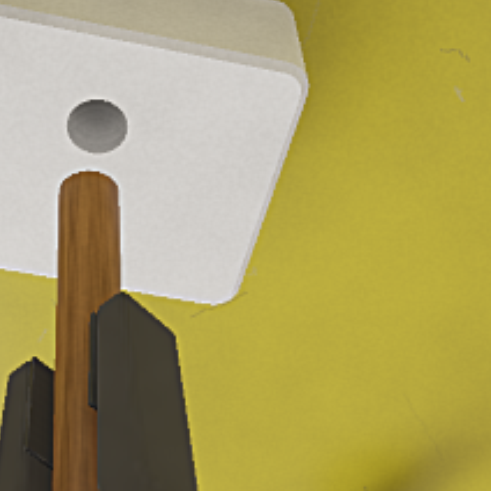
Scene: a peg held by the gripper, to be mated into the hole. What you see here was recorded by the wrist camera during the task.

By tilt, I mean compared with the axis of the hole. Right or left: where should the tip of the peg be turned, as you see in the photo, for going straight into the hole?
right
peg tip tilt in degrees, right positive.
-3
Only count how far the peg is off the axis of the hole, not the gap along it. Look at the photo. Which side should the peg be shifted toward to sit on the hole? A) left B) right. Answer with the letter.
B
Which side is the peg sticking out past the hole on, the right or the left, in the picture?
left
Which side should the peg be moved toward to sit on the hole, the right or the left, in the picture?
right
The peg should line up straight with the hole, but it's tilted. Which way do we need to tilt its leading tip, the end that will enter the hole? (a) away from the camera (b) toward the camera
a
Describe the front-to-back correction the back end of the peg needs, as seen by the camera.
Leaning toward the camera
